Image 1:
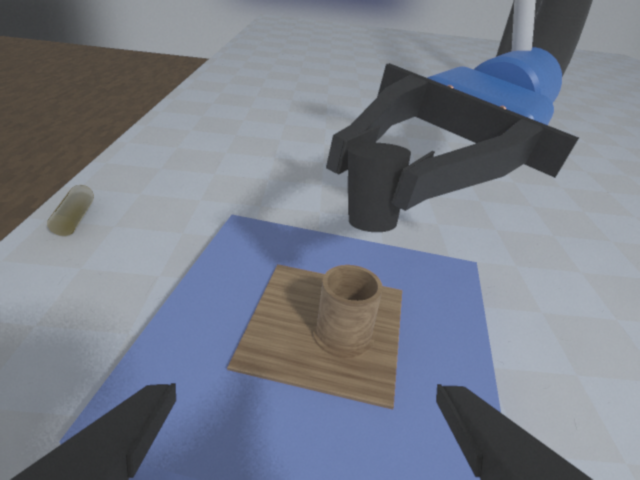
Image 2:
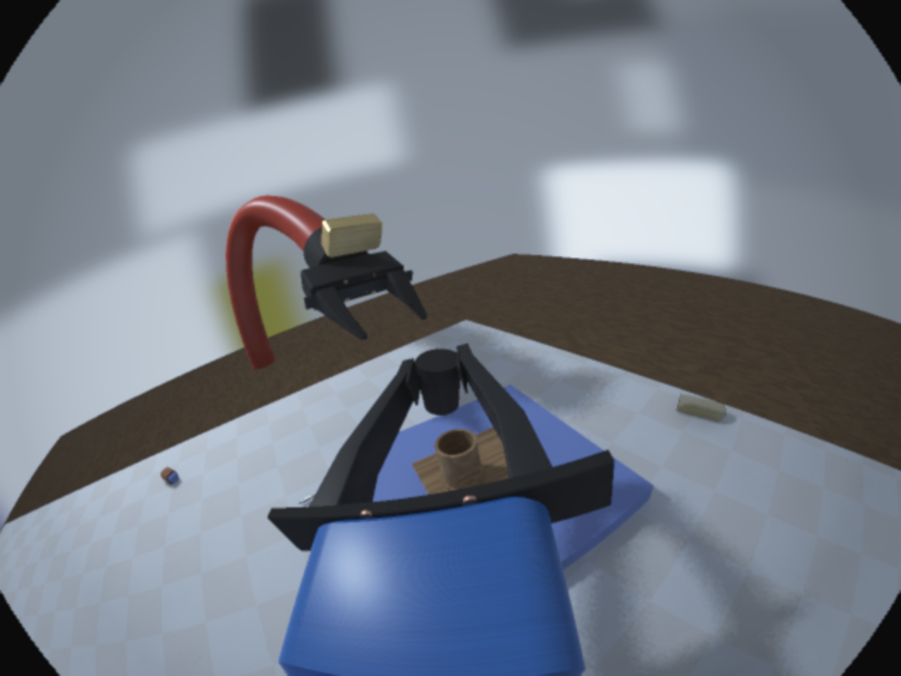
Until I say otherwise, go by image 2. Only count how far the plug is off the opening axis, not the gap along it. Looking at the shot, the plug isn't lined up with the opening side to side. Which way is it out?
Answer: Left
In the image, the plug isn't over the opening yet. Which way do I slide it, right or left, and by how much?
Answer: Right, 3 mm
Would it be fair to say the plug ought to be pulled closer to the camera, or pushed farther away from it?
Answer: pushed
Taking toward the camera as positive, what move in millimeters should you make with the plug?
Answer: -3 mm
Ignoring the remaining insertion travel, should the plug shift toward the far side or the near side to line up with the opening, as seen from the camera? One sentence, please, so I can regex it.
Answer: It should shift toward the far side.
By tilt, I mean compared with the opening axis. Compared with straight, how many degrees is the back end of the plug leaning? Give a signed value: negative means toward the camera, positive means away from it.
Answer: -5°
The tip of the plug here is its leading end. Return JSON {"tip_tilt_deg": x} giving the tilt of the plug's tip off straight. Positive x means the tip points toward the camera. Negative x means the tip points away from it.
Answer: {"tip_tilt_deg": -5}
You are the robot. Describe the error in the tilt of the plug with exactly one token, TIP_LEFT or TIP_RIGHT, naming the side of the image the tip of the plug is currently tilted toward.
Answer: TIP_LEFT
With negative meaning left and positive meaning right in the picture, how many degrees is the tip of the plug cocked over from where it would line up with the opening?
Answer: -7°
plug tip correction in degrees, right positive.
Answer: 7
